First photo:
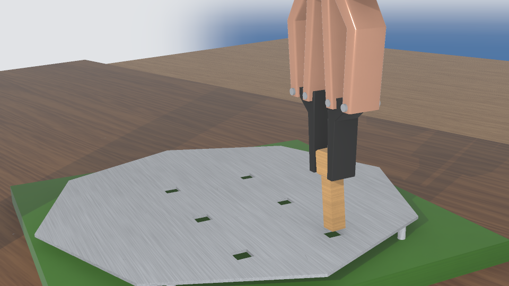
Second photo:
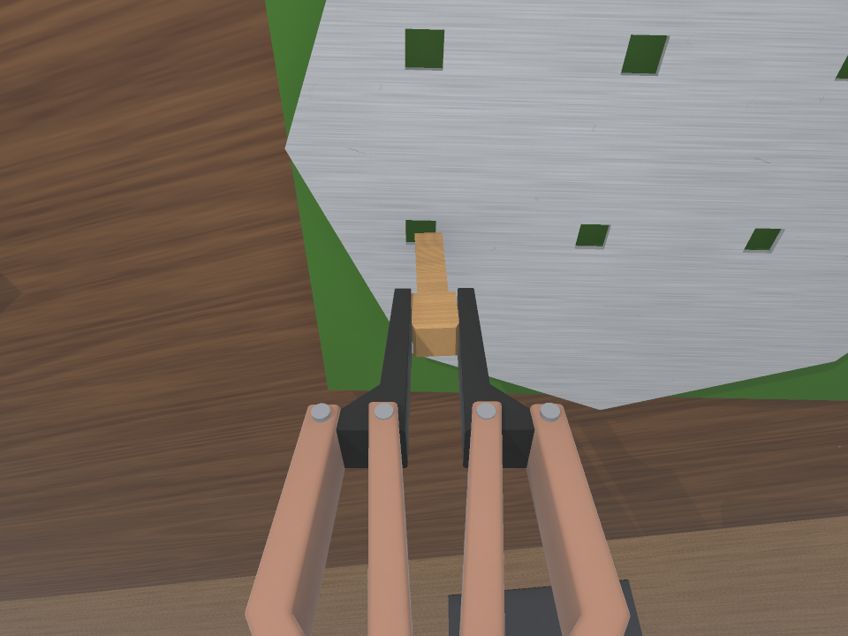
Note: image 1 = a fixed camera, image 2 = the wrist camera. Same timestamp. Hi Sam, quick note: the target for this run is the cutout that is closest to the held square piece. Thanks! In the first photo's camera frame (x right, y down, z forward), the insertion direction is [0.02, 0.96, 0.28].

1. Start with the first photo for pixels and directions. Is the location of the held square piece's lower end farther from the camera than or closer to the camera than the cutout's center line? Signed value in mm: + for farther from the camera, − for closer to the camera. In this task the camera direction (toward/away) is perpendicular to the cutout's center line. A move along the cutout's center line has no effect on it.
4.4

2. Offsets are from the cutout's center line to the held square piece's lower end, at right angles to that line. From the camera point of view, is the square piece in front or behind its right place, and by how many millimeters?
Behind, 4.4 mm

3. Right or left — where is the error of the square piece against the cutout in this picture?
Right

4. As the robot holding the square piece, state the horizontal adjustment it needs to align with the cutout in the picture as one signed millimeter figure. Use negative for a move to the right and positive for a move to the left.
+1.4 mm

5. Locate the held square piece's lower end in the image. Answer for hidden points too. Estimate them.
(334, 227)

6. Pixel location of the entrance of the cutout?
(332, 232)

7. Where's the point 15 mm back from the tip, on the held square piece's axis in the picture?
(333, 205)

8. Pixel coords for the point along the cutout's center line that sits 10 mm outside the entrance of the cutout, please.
(332, 218)

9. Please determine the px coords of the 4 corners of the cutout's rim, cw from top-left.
(320, 231), (335, 228), (344, 234), (329, 237)

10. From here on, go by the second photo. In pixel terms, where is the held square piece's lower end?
(428, 244)

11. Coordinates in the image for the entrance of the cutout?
(420, 233)

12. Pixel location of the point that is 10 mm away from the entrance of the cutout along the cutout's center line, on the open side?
(420, 249)

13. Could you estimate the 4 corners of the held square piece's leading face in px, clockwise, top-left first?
(414, 233), (441, 232), (441, 254), (415, 255)

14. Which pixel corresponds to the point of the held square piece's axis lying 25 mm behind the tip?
(431, 287)

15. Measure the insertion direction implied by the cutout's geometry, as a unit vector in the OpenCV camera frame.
[0.01, -0.69, 0.72]

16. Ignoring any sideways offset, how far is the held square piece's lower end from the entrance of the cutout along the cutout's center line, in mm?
1.8 mm

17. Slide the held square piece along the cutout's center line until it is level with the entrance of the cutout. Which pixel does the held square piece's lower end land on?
(428, 241)

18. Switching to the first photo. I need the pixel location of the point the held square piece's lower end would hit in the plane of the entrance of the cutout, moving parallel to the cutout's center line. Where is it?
(334, 230)
